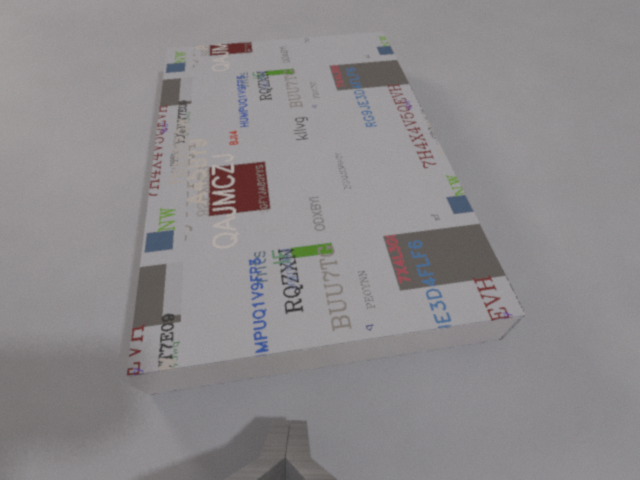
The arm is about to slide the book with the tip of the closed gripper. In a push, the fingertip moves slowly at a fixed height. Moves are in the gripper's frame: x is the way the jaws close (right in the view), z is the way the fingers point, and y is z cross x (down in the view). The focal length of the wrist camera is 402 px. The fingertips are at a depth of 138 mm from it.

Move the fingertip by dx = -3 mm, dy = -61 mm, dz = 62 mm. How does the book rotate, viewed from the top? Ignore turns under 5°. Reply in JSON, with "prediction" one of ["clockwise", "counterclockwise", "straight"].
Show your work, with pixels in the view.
The push goes from [290, 441] to [293, 238].
In the view, it goes mostly up.
The center of mass is at [298, 162]. Projected to the push's height, it's at [299, 167].
The push's line passes through the center of mass.
Pushing up, through the center of mass, slides it with almost no turn.
Answer: {"prediction": "straight"}

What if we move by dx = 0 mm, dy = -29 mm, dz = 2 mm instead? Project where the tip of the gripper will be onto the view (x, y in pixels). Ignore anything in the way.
[290, 361]

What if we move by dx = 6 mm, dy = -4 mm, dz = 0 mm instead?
[306, 430]

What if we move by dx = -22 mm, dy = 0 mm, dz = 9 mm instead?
[232, 425]
